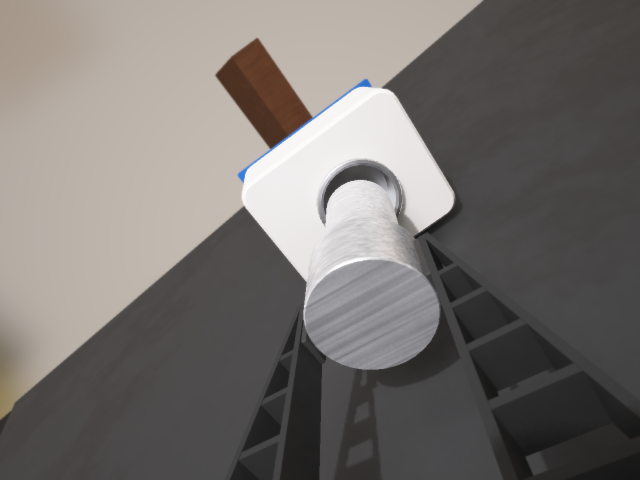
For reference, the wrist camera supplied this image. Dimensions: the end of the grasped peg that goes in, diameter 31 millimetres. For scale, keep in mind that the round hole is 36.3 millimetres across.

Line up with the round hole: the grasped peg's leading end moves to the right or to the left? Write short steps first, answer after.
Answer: Leading end at [359, 210], round hole at [360, 202]
Gap along the axis ≈ 9.9 mm
Pushed straight in, it lands at [355, 204]
Its miss has a component of 5.0 px to the left
Scale that way ≈ 2.01 px/mm
Offset = 5.0 / 2.01 = 2.5 mm
Answer: Right
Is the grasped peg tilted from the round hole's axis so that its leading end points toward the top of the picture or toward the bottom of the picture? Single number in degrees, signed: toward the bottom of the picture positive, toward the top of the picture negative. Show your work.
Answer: Leading end at [359, 210]
50 mm back along its center line: [365, 261]
If it were straight, that would be at [387, 248]
The difference has a component of 13.7 px toward the bottom of the picture
At about 2.52 px/mm, that's 13.7 / 2.52 = 5.4 mm
Its back end leans asin(5.4 / 50) = 6° that way, so its leading end points toward the top of the picture
Answer: -6
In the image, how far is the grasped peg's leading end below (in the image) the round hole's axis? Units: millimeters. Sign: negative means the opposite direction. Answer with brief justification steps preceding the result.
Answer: Leading end at [359, 210], round hole at [360, 202]
Gap along the axis ≈ 9.9 mm
Pushed straight in, it lands at [355, 204]
Its miss has a component of 2.0 px toward the bottom of the picture
Scale that way ≈ 1.98 px/mm
Offset = 2.0 / 1.98 = 1.0 mm
Answer: 1.0
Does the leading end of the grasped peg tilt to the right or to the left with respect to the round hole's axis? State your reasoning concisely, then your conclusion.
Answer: Leading end at [359, 210]
50 mm back along its center line: [365, 261]
If it were straight, that would be at [387, 248]
The difference has a component of 20.6 px to the left
At about 2.66 px/mm, that's 20.6 / 2.66 = 7.7 mm
Its back end leans asin(7.7 / 50) = 9° that way, so its leading end points to the right
Answer: Right
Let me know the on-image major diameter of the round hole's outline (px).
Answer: 75
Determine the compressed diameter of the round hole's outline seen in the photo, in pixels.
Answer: 69
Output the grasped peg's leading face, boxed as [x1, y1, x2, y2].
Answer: [330, 182, 388, 236]
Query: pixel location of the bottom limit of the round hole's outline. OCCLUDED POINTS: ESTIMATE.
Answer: [359, 237]
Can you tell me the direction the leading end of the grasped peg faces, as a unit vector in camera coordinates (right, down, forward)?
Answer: [0.03, -0.44, 0.90]
